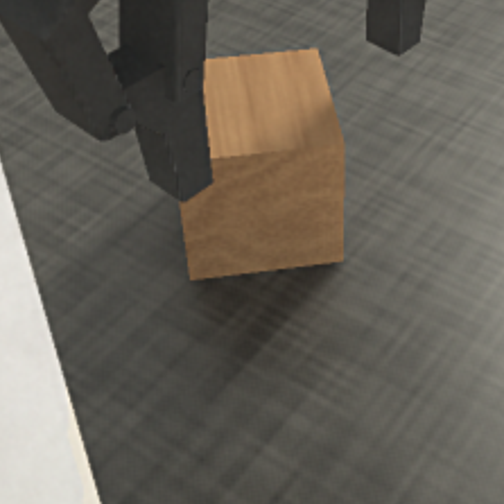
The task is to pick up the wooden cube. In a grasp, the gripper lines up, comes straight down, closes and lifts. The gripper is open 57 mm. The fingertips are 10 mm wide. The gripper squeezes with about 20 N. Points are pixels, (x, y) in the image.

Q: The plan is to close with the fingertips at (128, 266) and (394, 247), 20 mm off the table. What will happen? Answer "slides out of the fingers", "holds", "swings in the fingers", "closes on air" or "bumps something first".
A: closes on air
